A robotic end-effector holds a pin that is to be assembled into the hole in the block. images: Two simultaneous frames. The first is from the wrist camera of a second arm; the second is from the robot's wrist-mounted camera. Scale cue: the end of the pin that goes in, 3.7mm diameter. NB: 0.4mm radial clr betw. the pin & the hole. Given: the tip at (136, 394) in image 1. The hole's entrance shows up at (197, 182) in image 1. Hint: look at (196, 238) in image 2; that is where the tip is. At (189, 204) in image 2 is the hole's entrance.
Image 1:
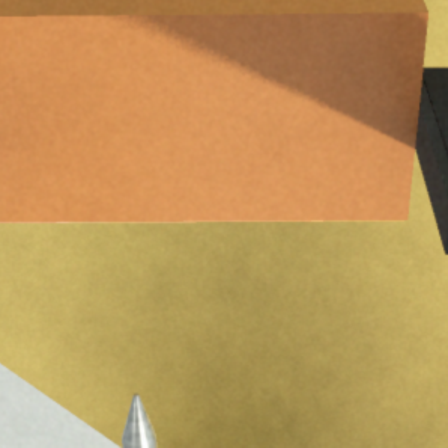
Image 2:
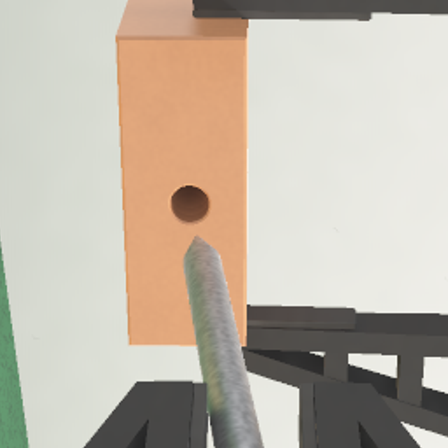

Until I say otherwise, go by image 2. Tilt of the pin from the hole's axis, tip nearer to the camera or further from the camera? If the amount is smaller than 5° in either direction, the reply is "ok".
ok
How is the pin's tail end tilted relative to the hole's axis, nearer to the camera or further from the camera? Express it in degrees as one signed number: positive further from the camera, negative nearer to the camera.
1
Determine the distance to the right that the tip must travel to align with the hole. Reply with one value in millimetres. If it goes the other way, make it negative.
-1.2
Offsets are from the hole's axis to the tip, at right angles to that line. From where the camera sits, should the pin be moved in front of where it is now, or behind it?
behind
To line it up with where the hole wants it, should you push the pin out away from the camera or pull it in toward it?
Push out
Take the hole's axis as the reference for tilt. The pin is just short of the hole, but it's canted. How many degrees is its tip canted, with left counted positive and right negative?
+7°
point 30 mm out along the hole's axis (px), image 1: (199, 412)
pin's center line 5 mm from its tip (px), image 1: (138, 433)
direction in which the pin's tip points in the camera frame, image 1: [-0.04, -0.92, -0.38]
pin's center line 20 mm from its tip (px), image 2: (216, 334)
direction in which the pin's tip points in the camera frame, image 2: [-0.10, -0.51, 0.85]
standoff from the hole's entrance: 25.5 mm
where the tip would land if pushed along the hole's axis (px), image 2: (205, 151)
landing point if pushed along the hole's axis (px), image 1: (128, 194)
